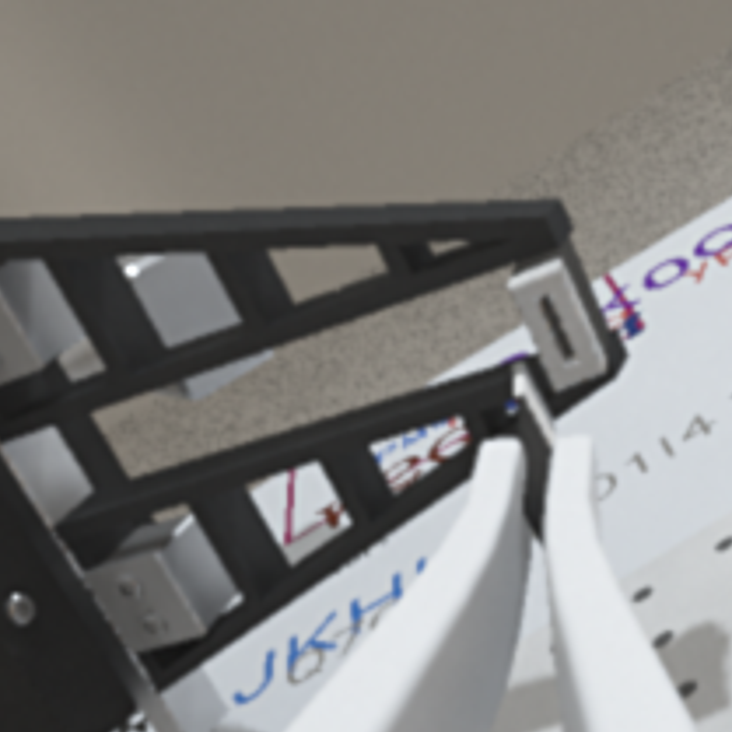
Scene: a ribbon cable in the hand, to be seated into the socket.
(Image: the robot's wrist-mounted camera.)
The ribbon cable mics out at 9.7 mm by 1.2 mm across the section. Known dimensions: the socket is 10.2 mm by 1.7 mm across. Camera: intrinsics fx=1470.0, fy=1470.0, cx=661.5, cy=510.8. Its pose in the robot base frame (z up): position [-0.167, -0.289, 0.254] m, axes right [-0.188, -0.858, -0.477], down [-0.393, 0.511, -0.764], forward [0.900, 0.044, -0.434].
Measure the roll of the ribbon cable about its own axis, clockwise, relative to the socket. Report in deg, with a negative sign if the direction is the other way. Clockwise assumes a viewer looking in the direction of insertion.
-2
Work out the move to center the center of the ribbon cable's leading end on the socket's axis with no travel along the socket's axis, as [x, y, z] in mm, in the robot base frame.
[-0.5, -4.1, 2.4]
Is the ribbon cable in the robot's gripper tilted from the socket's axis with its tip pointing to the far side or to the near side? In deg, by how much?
3° to the near side
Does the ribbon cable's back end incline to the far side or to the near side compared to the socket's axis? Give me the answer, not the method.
far side
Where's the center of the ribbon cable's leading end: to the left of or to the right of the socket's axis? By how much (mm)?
1.6 mm left
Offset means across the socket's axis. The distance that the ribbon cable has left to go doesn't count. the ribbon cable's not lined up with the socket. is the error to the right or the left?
to the left
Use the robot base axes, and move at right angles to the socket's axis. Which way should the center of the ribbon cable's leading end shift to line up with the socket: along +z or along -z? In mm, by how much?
2.4 mm +z
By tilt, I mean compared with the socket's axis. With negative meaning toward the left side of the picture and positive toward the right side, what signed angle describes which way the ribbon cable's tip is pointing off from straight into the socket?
-6°
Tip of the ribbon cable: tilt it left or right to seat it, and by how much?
Right by 6°
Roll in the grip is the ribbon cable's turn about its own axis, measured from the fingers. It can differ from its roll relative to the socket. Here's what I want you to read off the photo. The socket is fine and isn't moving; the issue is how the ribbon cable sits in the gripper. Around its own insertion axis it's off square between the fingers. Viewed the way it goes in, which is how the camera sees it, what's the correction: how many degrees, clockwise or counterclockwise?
21 degrees clockwise
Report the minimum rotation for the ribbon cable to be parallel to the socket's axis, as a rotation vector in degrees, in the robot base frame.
[1, 6, -2]
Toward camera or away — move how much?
4.5 mm toward the camera.
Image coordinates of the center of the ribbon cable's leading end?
(533, 393)
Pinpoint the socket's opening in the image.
(557, 330)
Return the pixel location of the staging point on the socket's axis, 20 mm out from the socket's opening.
(549, 378)
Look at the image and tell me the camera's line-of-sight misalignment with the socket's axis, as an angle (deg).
18
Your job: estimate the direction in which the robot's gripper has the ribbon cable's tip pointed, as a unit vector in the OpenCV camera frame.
[-0.11, -0.48, 0.87]
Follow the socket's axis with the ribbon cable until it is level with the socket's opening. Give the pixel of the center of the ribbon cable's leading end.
(540, 359)
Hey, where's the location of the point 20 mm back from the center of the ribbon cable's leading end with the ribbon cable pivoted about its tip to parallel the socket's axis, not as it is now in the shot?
(522, 450)
